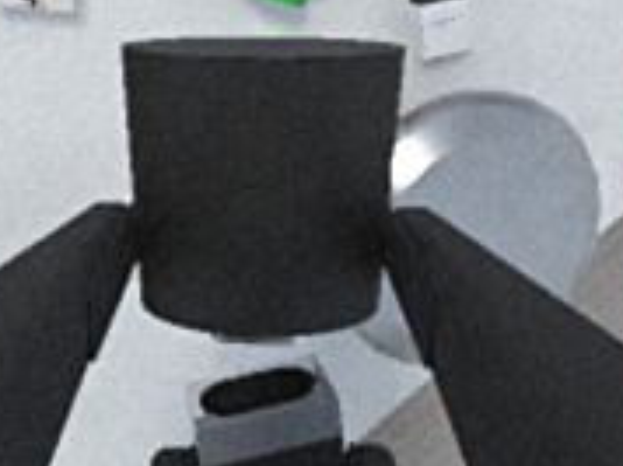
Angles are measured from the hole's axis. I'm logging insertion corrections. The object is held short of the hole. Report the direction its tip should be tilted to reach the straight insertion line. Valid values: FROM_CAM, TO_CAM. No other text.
FROM_CAM
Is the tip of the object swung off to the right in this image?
No.
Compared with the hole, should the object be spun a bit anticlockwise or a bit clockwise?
anticlockwise
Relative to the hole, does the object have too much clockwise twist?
Yes.
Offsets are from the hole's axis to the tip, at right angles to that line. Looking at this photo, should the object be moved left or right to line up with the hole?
It should be moved left.
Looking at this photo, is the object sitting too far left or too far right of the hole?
It's sitting too far right.
